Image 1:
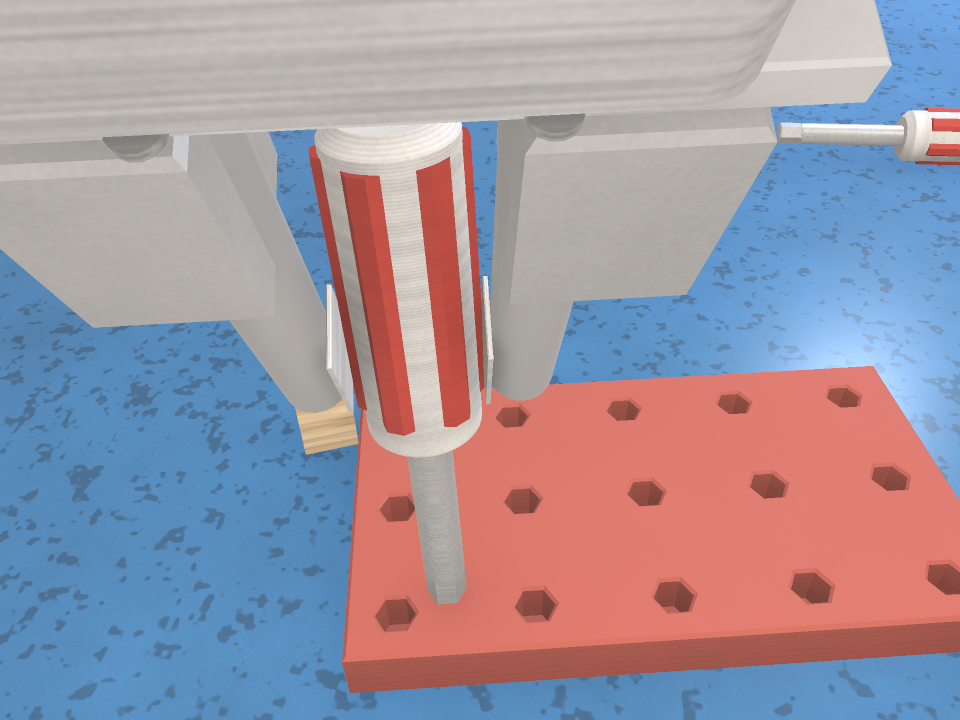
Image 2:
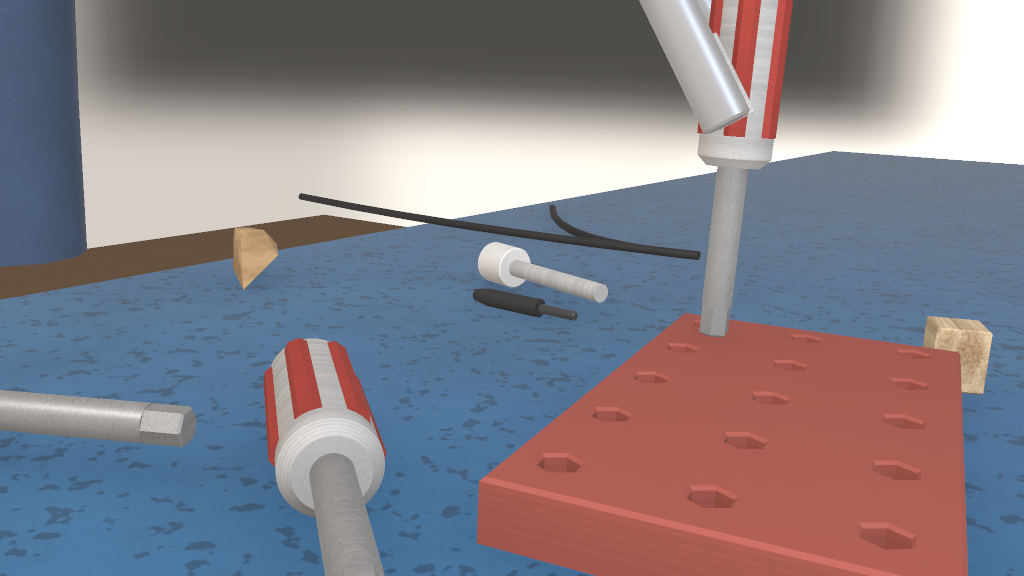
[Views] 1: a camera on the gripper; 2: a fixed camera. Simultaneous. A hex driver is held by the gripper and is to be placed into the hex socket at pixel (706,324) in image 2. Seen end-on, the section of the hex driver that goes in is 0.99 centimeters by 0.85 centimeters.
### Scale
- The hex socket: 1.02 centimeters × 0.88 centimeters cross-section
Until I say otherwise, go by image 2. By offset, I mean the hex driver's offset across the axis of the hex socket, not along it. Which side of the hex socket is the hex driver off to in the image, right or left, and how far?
Right, 2.5 mm
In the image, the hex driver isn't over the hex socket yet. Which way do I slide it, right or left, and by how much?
Left, 2.5 mm
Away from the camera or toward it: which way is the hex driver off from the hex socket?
toward
